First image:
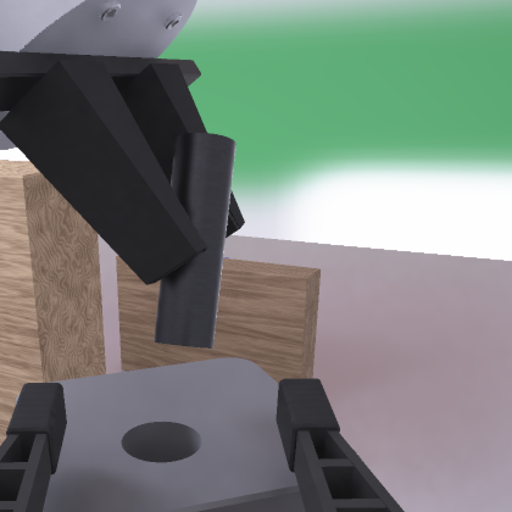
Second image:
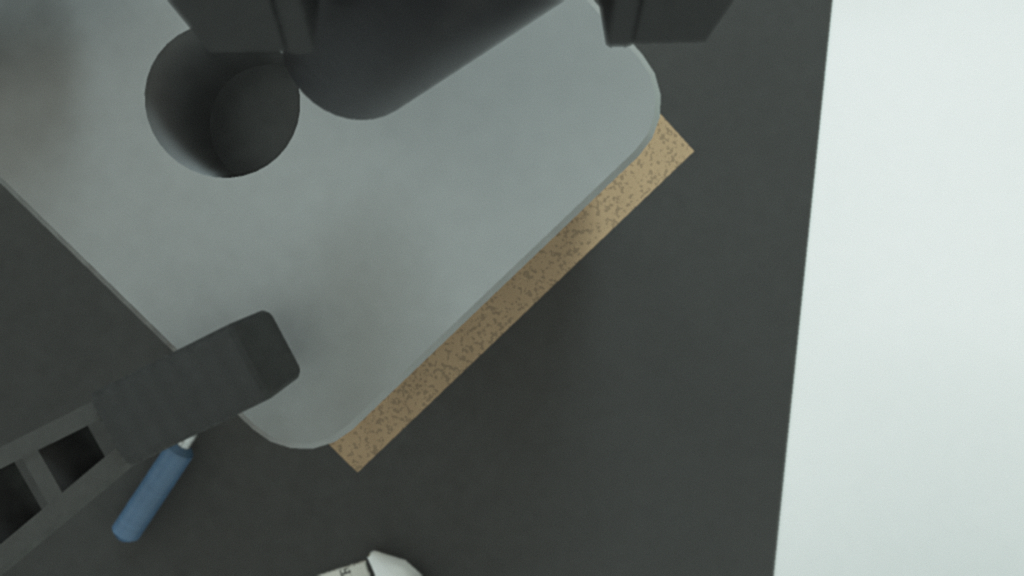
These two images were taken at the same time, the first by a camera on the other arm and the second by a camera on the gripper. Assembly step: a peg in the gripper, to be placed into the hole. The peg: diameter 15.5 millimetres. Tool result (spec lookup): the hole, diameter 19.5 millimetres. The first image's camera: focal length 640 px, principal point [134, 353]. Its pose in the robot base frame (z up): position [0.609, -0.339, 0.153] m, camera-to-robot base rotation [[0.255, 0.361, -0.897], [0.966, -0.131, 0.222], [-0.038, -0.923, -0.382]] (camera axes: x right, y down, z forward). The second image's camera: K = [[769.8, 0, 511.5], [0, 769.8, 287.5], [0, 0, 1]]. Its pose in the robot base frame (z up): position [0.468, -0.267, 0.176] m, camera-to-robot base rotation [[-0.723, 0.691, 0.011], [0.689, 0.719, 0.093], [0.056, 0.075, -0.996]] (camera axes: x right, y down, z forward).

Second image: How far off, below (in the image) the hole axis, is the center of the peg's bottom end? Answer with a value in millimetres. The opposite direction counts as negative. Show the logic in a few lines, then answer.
Leading end at [356, 46], hole at [222, 101]
Gap along the axis ≈ 17.5 mm
Pushed straight in, it lands at [375, 78]
Its miss has a component of 23.8 px toward the top of the picture
Scale that way ≈ 7.93 px/mm
Offset = 23.8 / 7.93 = 3.0 mm
Final answer: -3.0
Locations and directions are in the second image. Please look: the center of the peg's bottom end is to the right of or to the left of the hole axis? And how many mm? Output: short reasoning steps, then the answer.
Leading end at [356, 46], hole at [222, 101]
Gap along the axis ≈ 17.5 mm
Pushed straight in, it lands at [375, 78]
Its miss has a component of 153.3 px to the right
Scale that way ≈ 7.9 px/mm
Offset = 153.3 / 7.9 = 19.4 mm
Final answer: 19.4 mm right
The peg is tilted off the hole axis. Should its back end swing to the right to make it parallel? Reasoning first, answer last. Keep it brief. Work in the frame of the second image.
Leading end at [356, 46]
10 mm back along its center line: [379, 19]
If it were straight, that would be at [340, 21]
The difference has a component of 38.1 px to the right
At about 10.76 px/mm, that's 38.1 / 10.76 = 3.5 mm
Its back end leans asin(3.5 / 10) = 20° that way, so its leading end points to the left
Final answer: no
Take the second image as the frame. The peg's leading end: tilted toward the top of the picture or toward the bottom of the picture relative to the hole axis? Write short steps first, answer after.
Leading end at [356, 46]
10 mm back along its center line: [379, 19]
If it were straight, that would be at [340, 21]
The difference has a component of 3.7 px toward the top of the picture
At about 10.91 px/mm, that's 3.7 / 10.91 = 0.3 mm
Its back end leans asin(0.3 / 10) = 2° that way, so its leading end points toward the bottom of the picture
Final answer: down
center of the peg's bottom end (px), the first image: [183, 344]
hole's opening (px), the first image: [161, 440]
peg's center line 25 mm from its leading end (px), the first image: [193, 248]
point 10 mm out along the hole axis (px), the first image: [160, 404]
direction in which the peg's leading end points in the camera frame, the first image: [-0.11, 0.99, 0.06]
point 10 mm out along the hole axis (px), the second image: [195, 86]
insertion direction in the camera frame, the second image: [-0.06, -0.08, 1.00]
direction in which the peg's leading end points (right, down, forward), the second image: [-0.41, -0.03, 0.91]
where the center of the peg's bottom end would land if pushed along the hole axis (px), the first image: [183, 405]
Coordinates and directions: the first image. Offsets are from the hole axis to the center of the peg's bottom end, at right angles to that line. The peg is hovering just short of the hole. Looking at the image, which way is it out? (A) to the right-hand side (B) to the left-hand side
A
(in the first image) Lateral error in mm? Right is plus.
5.8 mm
